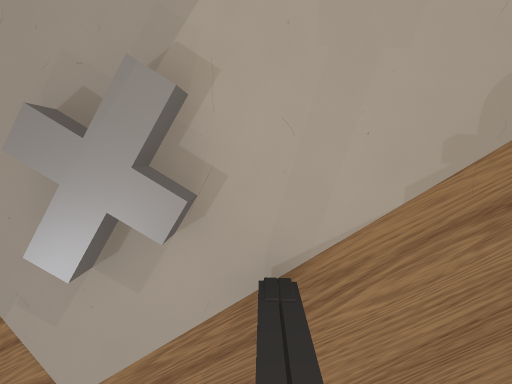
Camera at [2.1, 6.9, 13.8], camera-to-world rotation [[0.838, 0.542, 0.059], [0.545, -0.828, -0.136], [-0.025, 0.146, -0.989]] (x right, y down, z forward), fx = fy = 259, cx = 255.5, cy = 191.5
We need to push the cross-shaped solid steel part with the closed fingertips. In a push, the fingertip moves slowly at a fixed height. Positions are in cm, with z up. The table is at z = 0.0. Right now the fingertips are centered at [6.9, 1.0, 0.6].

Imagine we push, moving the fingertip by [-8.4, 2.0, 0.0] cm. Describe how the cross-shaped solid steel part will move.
It slides, and turns counterclockwise by about 20° (seen from above).

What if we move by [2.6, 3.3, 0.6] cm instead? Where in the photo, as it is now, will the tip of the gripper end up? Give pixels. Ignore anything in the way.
[357, 276]

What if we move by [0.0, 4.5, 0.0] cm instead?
[325, 226]

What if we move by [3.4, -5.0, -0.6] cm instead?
[276, 381]

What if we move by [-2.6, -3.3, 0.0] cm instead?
[204, 314]
